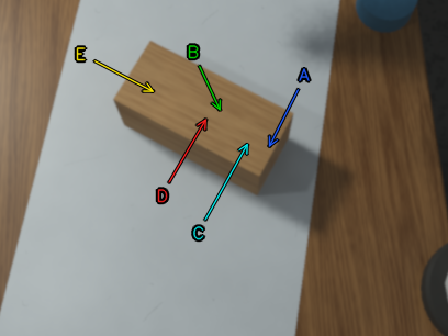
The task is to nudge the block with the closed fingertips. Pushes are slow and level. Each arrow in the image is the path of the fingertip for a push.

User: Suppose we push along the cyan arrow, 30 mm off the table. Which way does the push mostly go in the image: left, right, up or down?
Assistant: up

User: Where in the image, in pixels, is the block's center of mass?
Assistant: [204, 119]

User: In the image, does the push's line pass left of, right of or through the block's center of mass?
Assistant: Right of it

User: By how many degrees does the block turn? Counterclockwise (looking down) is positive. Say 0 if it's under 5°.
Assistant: 39
